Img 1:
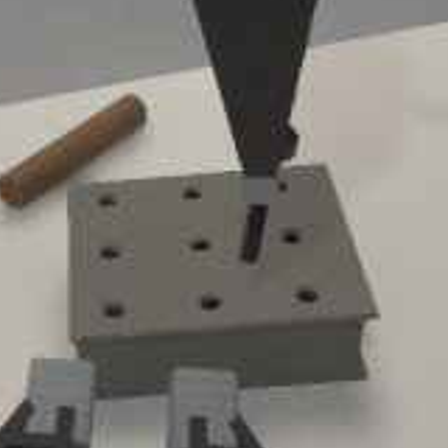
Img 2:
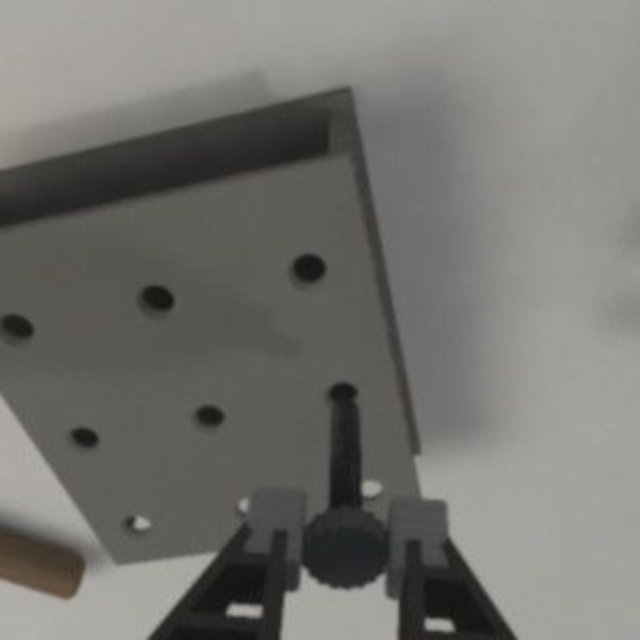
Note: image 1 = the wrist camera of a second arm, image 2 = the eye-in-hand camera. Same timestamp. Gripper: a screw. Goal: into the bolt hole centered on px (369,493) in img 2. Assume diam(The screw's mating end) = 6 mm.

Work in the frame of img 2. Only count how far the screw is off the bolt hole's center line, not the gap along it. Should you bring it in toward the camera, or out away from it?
Out away from it
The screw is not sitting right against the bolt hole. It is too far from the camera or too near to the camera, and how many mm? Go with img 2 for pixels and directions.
Too near to the camera, by 42 mm.
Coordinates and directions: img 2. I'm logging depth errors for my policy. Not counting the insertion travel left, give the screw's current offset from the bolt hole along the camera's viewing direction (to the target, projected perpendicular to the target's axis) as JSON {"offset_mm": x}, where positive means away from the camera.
{"offset_mm": -42}
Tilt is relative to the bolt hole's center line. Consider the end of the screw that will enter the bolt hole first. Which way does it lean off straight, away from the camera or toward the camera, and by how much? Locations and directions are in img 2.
Away from the camera, 7°
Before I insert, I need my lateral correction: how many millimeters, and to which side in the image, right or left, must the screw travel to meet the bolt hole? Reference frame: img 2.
5 mm, right
